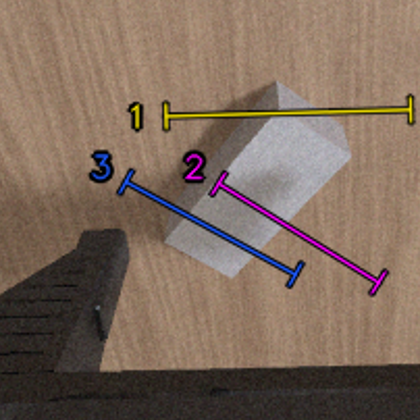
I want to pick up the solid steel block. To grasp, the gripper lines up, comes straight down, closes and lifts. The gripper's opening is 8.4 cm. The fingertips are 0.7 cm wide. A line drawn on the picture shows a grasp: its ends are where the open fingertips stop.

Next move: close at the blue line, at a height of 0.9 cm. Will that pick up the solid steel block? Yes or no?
Yes
